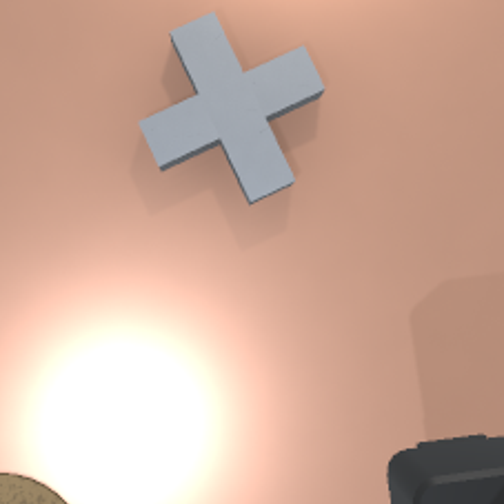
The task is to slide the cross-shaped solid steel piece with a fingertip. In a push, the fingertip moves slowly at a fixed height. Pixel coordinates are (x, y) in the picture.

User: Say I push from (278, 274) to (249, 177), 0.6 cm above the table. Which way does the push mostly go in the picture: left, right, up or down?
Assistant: up

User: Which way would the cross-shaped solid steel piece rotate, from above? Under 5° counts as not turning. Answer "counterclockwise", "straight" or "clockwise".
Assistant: straight
